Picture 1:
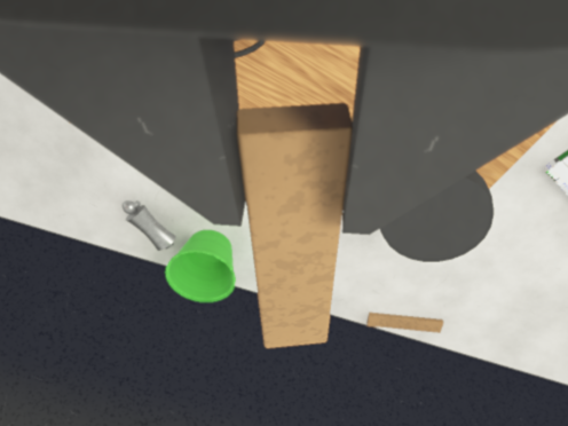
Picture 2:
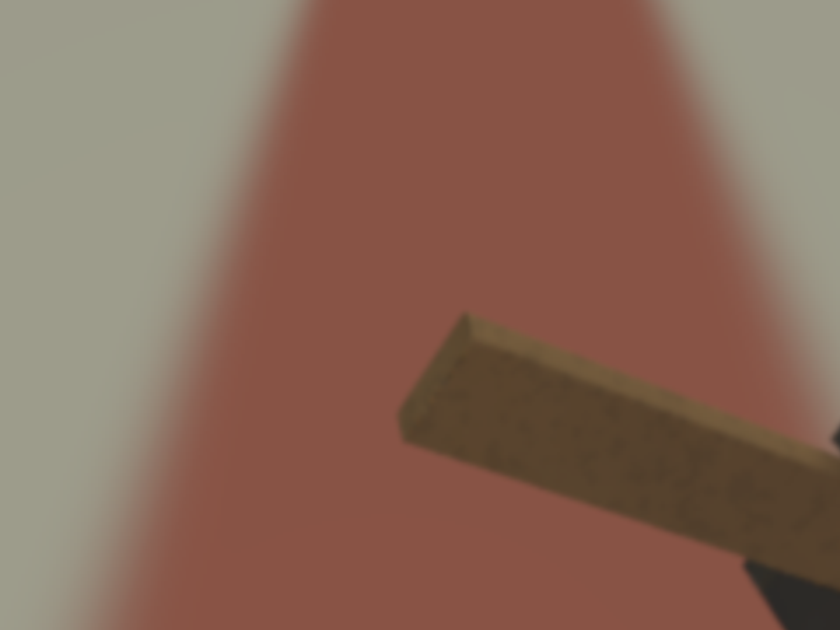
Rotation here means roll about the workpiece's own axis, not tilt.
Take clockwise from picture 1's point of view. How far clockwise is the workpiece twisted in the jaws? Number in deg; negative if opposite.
-10
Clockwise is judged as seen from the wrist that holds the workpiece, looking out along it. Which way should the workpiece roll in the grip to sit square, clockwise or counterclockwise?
clockwise
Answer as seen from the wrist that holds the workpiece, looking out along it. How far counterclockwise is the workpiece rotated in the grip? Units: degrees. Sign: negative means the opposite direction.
+10
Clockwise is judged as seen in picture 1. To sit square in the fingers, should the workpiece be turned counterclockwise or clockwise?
clockwise
